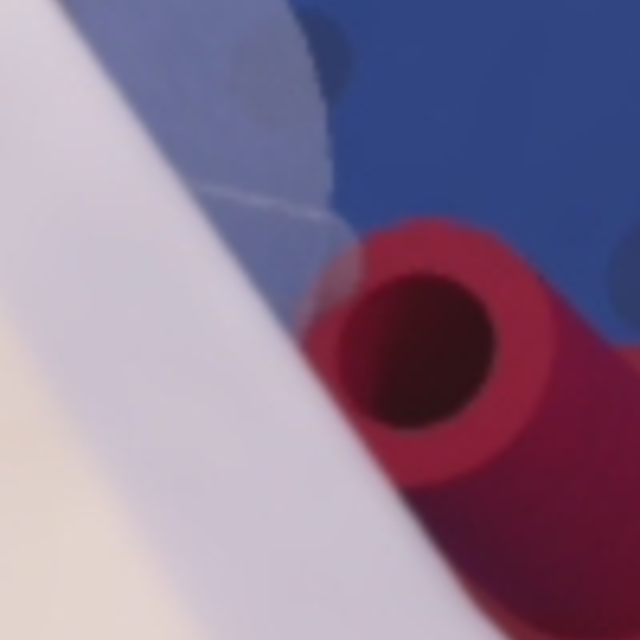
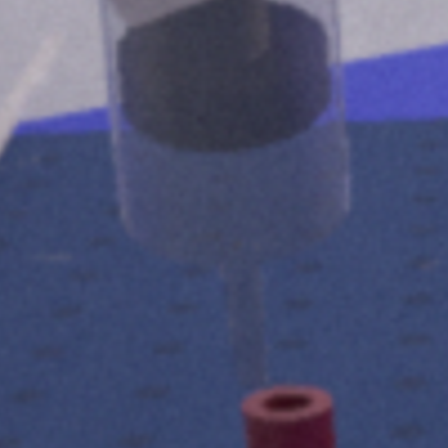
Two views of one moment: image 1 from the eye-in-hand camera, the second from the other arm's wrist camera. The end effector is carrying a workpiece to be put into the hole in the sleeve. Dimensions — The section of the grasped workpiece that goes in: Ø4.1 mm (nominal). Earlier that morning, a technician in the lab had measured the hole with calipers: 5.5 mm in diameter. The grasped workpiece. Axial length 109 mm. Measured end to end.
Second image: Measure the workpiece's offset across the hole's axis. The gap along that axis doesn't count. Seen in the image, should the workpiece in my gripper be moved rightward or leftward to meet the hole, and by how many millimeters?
Rightward, 3.4 mm
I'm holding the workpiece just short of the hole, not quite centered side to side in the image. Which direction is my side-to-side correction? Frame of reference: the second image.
Rightward.
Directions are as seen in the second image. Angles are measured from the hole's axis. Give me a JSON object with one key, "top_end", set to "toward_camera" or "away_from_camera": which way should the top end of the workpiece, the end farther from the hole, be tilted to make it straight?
{"top_end": "away_from_camera"}
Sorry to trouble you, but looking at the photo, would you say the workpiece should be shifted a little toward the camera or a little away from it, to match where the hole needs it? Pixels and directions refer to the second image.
toward
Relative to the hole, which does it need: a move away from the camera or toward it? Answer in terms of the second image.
toward
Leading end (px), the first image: x=318, y=261
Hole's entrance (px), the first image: x=414, y=350
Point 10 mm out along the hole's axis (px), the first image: x=308, y=253
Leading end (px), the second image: x=252, y=379
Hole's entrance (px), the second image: x=287, y=402
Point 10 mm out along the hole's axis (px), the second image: x=279, y=312
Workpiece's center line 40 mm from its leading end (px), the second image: x=221, y=40
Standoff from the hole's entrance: 2.4 mm
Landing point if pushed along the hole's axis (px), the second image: x=254, y=401
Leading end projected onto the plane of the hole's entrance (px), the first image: x=343, y=284
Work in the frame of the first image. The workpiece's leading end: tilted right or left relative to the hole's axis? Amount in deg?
Right, 8.8°
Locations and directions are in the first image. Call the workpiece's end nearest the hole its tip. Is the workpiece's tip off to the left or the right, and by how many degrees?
The right, 8.8°
